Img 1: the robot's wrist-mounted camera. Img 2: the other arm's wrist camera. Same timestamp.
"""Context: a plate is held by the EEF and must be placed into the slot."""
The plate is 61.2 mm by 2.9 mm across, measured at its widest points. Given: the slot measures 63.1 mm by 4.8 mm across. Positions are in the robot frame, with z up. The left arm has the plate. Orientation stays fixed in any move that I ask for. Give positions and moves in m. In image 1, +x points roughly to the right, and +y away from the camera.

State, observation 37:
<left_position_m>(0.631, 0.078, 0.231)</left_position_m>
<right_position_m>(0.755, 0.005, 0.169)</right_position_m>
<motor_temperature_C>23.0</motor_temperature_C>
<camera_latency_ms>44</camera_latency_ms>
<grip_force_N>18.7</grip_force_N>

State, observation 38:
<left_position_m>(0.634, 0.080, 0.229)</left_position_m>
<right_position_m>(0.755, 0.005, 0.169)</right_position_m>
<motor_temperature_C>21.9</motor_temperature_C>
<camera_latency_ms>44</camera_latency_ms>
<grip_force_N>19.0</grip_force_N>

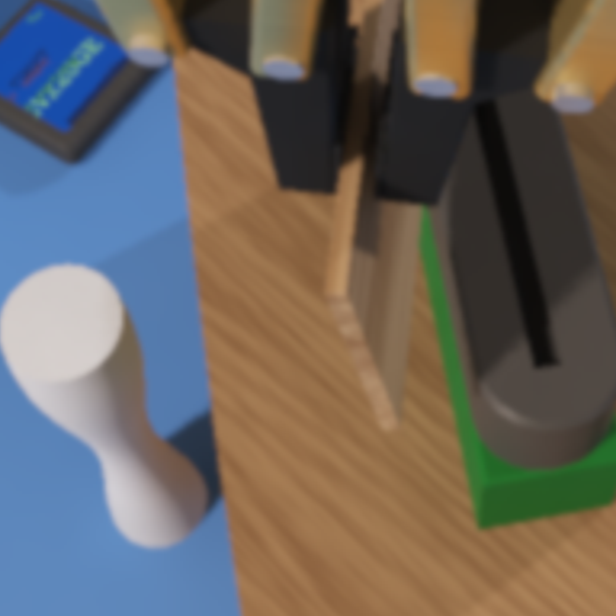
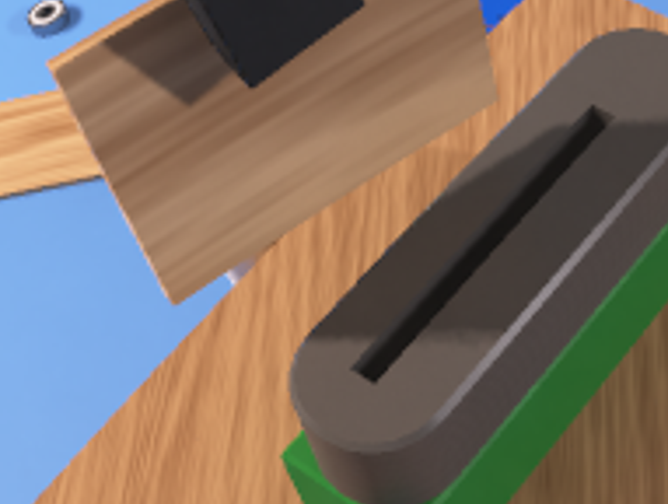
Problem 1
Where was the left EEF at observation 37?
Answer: (0.631, 0.078, 0.231)

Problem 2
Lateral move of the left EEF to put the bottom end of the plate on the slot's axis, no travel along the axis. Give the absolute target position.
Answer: (0.652, 0.095, 0.229)

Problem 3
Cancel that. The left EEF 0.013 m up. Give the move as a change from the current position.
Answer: (0.000, 0.000, 0.013)
